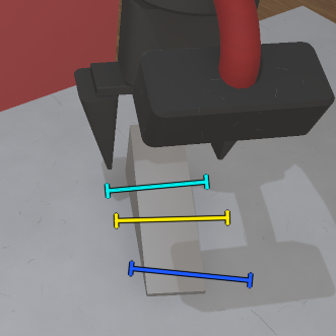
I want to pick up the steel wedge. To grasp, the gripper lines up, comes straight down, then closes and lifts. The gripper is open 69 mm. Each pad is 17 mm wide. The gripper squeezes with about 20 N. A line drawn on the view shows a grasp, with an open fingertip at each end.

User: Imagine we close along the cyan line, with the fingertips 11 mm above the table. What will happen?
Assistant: It's held firmly, and lifts cleanly.
